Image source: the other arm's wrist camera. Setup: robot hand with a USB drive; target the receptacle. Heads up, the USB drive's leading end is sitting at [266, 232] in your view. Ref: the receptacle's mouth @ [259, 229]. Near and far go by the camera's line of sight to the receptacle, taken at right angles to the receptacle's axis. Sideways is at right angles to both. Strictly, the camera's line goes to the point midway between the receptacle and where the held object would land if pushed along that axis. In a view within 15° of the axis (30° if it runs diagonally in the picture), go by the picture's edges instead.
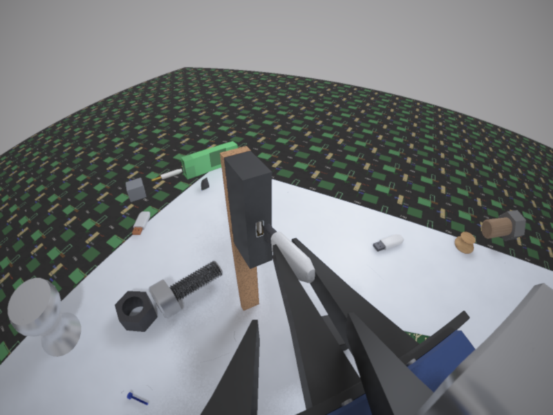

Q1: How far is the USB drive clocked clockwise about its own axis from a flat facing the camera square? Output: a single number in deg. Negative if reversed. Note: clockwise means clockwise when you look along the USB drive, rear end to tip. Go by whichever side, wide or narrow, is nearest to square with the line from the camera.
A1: 29.3
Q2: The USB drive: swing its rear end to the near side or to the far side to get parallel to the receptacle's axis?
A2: Far side
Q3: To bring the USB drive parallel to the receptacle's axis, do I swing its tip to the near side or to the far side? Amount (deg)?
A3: Near side, 3.3°
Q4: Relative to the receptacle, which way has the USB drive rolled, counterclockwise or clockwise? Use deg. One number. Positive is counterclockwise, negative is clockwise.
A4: 1.0
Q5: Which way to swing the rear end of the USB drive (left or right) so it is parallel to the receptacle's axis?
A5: Left
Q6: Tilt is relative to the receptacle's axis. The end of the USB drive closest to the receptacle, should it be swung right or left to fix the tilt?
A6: It should be swung right.
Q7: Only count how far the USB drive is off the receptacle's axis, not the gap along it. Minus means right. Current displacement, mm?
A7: -2.2 mm
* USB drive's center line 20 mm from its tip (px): [284, 249]
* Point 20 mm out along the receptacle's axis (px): [274, 249]
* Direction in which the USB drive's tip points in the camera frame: [-0.53, -0.46, 0.71]
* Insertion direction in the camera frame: [-0.48, -0.56, 0.68]
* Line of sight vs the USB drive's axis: 46.8°
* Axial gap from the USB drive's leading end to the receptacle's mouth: 4.5 mm
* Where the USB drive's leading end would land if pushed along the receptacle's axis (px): [263, 227]
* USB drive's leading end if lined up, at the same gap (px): [263, 233]
